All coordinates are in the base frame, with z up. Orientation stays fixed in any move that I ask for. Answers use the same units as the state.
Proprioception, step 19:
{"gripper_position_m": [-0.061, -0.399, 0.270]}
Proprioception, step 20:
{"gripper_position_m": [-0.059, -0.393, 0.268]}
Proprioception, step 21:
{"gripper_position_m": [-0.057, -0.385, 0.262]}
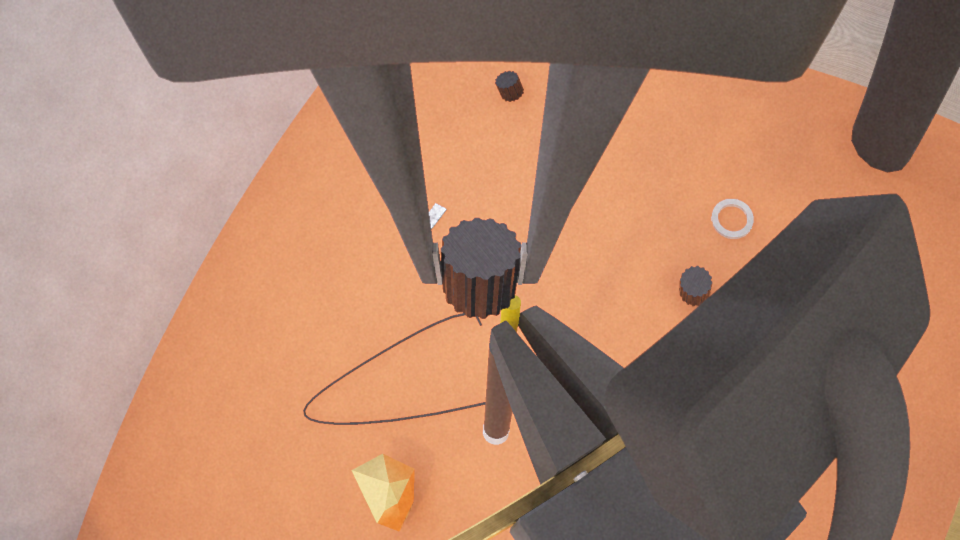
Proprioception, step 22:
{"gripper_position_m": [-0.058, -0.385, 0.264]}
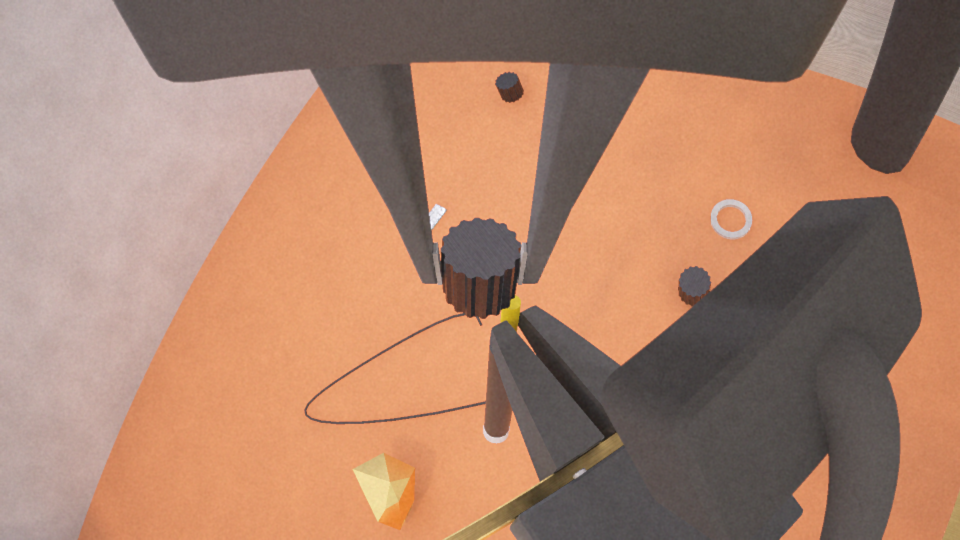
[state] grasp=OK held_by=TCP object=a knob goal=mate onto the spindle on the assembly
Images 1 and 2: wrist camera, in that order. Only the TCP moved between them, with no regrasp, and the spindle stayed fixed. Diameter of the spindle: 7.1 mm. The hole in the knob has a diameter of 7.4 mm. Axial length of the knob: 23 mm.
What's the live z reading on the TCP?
0.264
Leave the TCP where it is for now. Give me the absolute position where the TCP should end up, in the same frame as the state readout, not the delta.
[-0.058, -0.385, 0.264]
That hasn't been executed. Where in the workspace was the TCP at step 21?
[-0.057, -0.385, 0.262]
